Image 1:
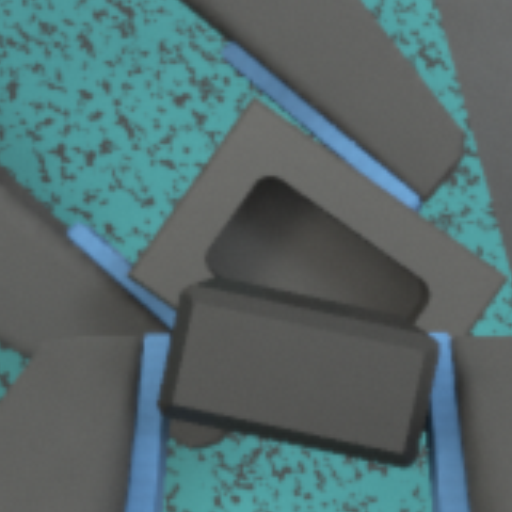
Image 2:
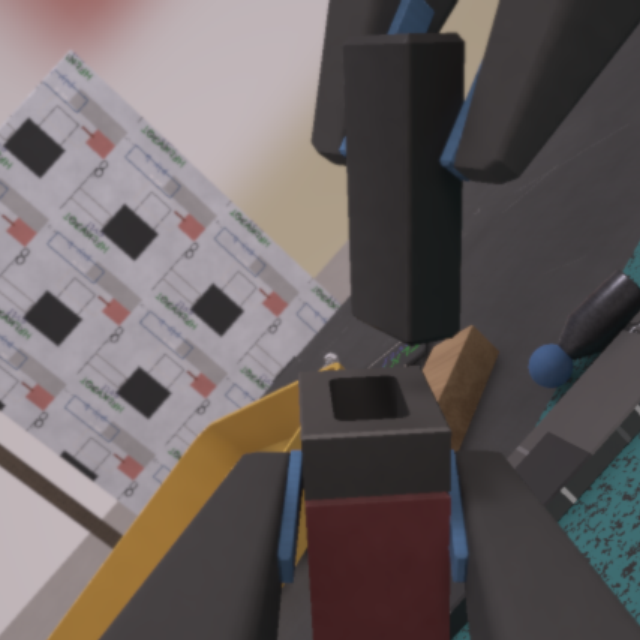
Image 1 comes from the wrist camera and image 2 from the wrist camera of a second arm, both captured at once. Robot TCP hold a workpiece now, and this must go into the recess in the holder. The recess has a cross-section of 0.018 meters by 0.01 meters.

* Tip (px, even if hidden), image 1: [298, 346]
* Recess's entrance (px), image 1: [317, 277]
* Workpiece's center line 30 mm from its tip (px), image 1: [298, 370]
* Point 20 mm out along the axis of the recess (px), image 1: [328, 286]
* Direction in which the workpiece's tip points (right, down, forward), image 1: [0.02, 0.00, 1.00]
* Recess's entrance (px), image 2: [367, 396]
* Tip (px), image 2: [403, 328]
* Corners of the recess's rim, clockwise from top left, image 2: [328, 378], [395, 374], [411, 417], [334, 422]
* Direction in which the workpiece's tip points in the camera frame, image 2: [0.02, 0.92, 0.40]
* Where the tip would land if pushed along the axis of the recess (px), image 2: [404, 391]
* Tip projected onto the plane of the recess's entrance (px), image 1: [295, 338]

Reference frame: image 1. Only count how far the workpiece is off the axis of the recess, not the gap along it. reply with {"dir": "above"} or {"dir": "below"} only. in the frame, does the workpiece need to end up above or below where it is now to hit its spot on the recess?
{"dir": "above"}

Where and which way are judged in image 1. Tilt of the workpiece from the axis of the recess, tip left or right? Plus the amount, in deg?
Right, 1.5 deg

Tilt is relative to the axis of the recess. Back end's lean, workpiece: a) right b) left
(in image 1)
b

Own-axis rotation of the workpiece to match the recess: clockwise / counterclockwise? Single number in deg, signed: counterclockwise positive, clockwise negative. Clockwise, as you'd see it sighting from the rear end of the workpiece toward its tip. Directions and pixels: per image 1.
-23.3

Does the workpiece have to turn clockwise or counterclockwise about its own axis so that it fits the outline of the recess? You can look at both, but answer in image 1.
Clockwise

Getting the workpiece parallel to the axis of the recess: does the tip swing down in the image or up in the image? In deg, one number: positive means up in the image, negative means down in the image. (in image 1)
1.2

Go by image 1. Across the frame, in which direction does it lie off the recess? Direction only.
left

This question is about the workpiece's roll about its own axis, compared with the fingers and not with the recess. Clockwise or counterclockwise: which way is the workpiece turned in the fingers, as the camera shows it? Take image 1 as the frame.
clockwise

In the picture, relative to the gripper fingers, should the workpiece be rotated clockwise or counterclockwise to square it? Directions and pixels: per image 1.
It should be rotated counterclockwise.
